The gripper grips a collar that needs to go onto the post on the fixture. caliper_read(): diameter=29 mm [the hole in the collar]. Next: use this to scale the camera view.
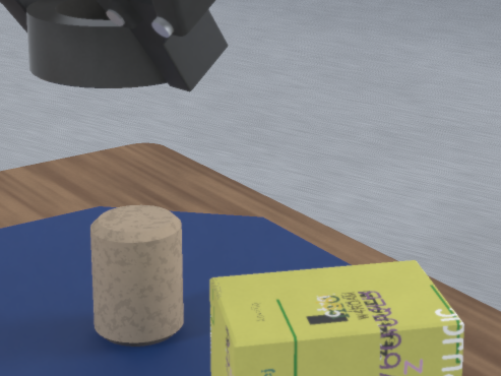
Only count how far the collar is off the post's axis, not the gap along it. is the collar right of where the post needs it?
no
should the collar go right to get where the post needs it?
yes
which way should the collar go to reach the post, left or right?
right
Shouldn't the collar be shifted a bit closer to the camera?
No
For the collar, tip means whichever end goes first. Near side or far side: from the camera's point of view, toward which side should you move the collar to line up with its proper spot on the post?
Far side
